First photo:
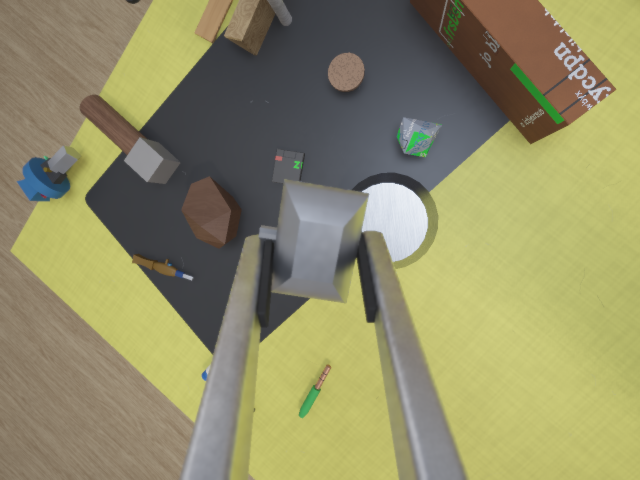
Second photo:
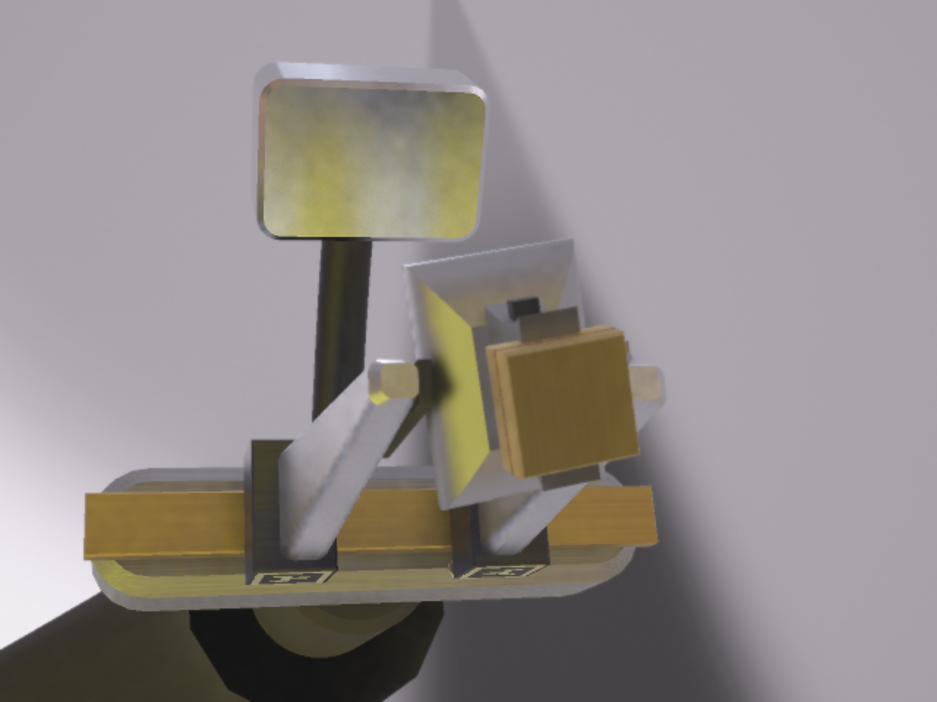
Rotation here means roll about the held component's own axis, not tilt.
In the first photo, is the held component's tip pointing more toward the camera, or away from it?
away
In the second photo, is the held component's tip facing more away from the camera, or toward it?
toward
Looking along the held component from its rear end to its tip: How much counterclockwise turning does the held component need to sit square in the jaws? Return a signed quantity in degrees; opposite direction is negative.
+11
